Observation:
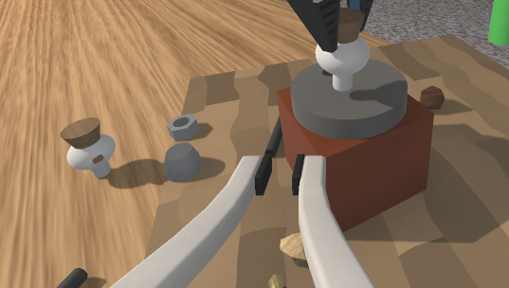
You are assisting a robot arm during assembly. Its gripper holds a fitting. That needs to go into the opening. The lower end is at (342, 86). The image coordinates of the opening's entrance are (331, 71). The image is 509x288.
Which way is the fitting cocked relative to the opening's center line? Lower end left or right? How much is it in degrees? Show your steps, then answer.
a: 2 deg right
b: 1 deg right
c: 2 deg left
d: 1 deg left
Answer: Lower end at (342, 86)
50 mm back along its center line: (342, 18)
If it were straight, that would be at (339, 17)
The difference has a component of 2.7 px right
At about 1.61 px/mm, that's 2.7 / 1.61 = 1.7 mm
Its top leans asin(1.7 / 50) = 2° that way, so its lower end points left
Answer: c

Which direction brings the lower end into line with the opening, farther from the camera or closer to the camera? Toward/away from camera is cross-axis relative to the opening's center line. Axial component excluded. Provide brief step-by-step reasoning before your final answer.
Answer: Lower end at (342, 86), opening at (331, 71)
Gap along the axis ≈ 7.8 mm
Pushed straight in, it lands at (343, 95)
Its miss has a component of 24.4 px closer to the camera
Scale that way ≈ 0.69 px/mm
Offset = 24.4 / 0.69 = 35.4 mm
Answer: farther

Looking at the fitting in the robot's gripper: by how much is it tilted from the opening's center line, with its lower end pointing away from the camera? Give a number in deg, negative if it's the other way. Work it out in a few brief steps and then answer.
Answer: Lower end at (342, 86)
50 mm back along its center line: (342, 18)
If it were straight, that would be at (339, 17)
The difference has a component of 0.5 px closer to the camera
At about 0.55 px/mm, that's 0.5 / 0.55 = 0.9 mm
Its top leans asin(0.9 / 50) = 1° that way, so its lower end points farther from the camera
Answer: +1

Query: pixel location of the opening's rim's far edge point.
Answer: (330, 67)

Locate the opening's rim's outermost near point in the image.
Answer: (331, 76)

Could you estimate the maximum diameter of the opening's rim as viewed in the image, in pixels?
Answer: 18

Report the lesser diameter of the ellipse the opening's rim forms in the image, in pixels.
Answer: 9

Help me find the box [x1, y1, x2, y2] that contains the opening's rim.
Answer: [322, 67, 339, 76]
